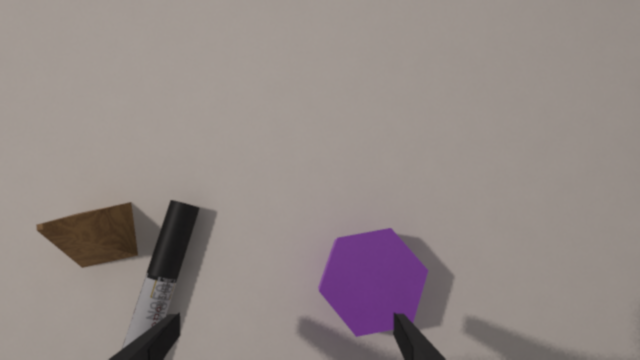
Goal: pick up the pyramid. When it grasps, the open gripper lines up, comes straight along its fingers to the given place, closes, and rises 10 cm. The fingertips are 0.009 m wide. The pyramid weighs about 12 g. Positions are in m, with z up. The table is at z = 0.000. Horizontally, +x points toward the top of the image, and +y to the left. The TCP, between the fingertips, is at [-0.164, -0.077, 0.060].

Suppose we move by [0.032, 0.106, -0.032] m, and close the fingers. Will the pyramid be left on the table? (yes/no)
no

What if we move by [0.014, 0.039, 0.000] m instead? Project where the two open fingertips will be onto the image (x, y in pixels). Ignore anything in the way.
[84, 287] and [295, 287]

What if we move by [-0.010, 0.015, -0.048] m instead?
[181, 328] and [346, 328]

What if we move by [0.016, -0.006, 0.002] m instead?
[197, 283] and [407, 283]
